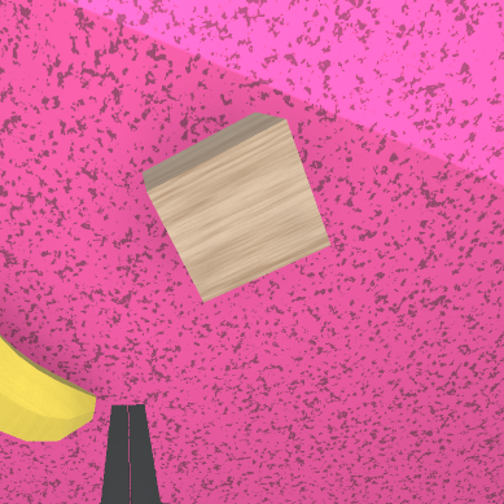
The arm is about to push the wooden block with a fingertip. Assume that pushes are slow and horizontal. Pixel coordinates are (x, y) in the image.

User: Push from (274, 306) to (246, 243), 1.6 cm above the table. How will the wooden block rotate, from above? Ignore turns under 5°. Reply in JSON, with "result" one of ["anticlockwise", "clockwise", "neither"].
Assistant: {"result": "neither"}
